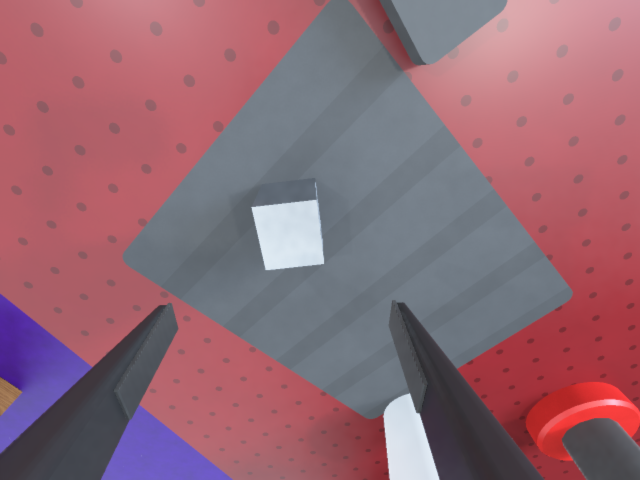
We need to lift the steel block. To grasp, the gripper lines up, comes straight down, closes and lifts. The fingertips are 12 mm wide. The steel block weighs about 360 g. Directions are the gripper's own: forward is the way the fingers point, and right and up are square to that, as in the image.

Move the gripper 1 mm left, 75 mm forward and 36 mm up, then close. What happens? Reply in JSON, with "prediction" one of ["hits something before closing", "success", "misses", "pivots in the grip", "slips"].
{"prediction": "misses"}
